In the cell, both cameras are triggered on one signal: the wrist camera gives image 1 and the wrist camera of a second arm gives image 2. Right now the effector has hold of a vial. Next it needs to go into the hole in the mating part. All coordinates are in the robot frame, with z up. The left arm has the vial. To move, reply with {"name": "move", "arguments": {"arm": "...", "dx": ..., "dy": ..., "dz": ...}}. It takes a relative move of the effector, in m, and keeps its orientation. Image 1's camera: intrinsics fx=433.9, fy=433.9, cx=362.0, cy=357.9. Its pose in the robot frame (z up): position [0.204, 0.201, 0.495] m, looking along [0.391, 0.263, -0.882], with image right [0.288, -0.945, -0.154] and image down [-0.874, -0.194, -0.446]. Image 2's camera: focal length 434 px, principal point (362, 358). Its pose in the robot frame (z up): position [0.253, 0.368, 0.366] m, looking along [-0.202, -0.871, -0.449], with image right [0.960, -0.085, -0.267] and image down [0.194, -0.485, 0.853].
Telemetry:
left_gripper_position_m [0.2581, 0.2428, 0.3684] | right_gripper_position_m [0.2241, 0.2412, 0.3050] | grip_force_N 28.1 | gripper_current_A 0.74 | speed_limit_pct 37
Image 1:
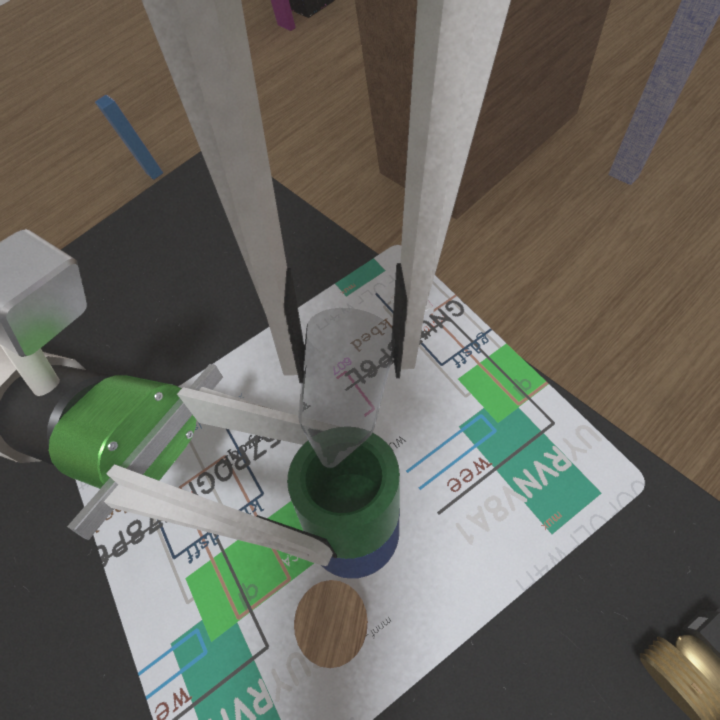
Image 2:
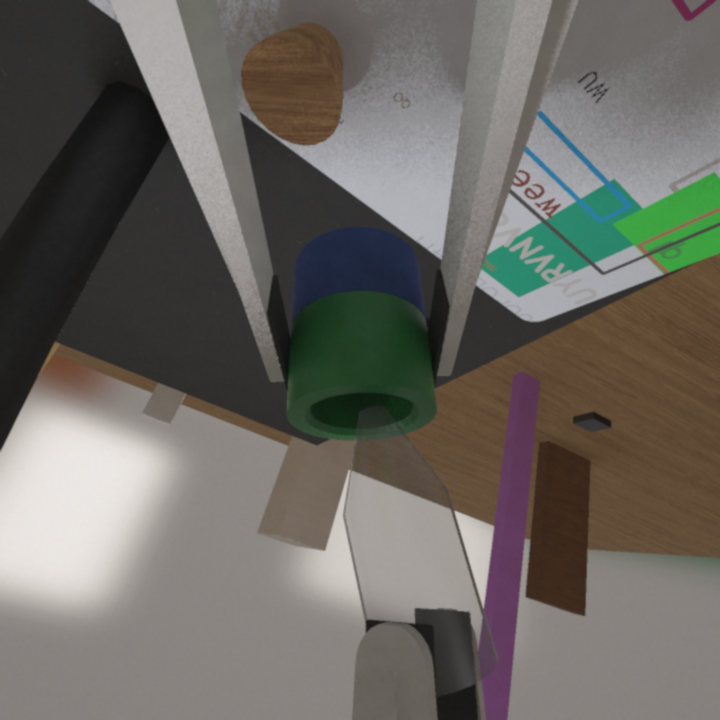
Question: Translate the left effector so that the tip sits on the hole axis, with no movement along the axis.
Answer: {"name": "move", "arguments": {"arm": "left", "dx": -0.0033, "dy": -0.0071, "dz": 0.0010}}
